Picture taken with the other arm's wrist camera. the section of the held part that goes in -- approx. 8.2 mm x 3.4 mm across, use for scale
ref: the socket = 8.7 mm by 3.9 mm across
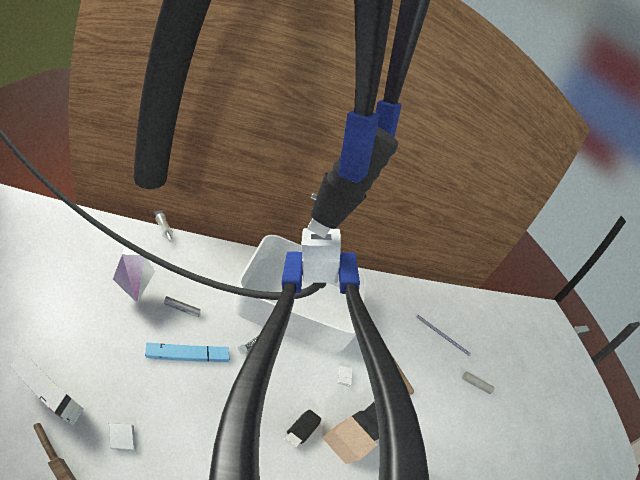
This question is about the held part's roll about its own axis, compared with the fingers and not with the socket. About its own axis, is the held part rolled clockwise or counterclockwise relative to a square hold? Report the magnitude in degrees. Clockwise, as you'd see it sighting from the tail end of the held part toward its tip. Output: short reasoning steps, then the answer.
Across its tip, its midline runs from (308, 227) to (324, 235)
Square in the fingers, that would run from (309, 225) to (323, 237)
So it's rolled about 16° counterclockwise
Final answer: 16° counterclockwise

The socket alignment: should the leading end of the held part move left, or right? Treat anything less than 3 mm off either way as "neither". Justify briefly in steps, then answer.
Tip at (316, 231), socket at (321, 236)
Gap along the axis ≈ 2.7 mm
Pushed straight in, it lands at (316, 236)
Its miss has a component of 4.9 px left
Scale that way ≈ 2.36 px/mm
Offset = 4.9 / 2.36 = 2.1 mm
Final answer: neither

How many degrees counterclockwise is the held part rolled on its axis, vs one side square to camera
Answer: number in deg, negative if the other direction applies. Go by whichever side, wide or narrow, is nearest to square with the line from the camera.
7

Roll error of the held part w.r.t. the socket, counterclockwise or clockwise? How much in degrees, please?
12° clockwise

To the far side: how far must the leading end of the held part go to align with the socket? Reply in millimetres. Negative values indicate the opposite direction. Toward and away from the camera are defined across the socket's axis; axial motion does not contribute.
-0.1

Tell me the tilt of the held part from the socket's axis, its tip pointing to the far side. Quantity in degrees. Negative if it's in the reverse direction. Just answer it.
4

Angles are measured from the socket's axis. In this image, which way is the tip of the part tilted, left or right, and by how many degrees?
Left, 26 degrees

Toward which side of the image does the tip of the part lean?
Left

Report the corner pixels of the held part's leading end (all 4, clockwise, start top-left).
(309, 225), (325, 233), (323, 238), (307, 229)

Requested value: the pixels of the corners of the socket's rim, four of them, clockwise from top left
(311, 233), (331, 234), (331, 239), (310, 239)

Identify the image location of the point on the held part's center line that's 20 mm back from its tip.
(339, 195)

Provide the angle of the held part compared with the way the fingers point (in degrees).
21

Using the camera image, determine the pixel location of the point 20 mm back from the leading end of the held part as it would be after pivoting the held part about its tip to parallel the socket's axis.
(316, 189)

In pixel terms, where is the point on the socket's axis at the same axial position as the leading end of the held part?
(321, 231)
